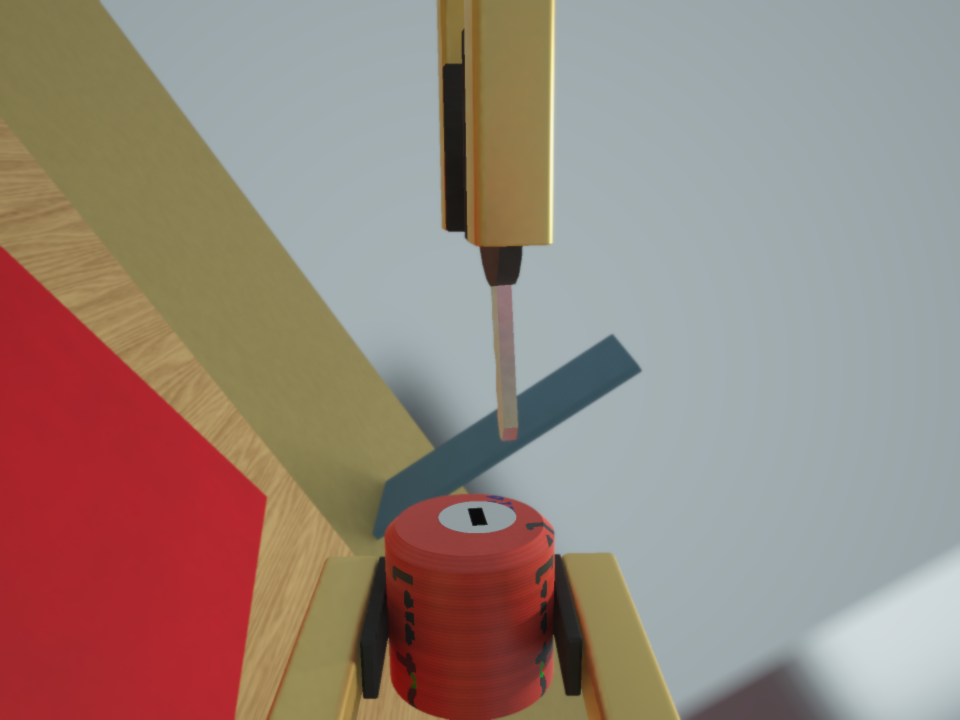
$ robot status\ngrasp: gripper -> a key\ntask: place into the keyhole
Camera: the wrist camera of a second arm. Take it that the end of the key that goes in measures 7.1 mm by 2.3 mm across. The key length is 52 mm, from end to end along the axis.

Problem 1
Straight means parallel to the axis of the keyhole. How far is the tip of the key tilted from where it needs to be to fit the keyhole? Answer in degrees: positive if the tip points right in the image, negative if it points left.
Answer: +3°

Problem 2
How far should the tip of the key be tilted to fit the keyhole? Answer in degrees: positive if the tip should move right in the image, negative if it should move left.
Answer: -3°

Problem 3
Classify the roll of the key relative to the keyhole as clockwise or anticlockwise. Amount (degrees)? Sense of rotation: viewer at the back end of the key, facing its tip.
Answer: 0 degrees

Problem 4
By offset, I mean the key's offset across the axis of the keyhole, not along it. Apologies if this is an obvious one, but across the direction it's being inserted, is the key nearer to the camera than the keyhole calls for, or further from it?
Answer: further

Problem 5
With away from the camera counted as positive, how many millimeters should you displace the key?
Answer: -0.7 mm

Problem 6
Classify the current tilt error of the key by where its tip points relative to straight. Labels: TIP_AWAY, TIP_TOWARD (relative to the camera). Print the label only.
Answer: TIP_AWAY

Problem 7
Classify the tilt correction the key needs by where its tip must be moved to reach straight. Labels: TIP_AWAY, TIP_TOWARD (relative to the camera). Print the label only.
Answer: TIP_TOWARD
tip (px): (507, 438)
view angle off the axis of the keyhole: 66 degrees
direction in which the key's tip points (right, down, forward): [0.06, 0.97, 0.25]
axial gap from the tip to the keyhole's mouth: 13.6 mm
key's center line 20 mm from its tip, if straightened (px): (507, 318)
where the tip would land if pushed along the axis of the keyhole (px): (508, 514)
